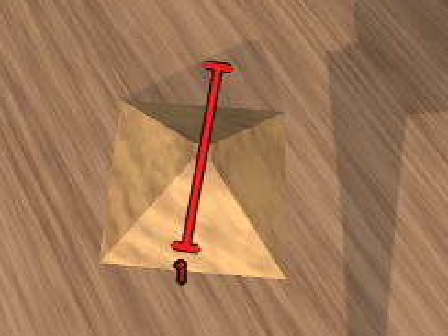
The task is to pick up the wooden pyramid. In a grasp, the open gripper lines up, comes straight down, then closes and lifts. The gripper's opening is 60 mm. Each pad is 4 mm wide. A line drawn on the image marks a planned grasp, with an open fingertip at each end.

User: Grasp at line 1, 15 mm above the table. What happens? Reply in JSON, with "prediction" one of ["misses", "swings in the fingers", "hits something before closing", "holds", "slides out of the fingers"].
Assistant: {"prediction": "slides out of the fingers"}
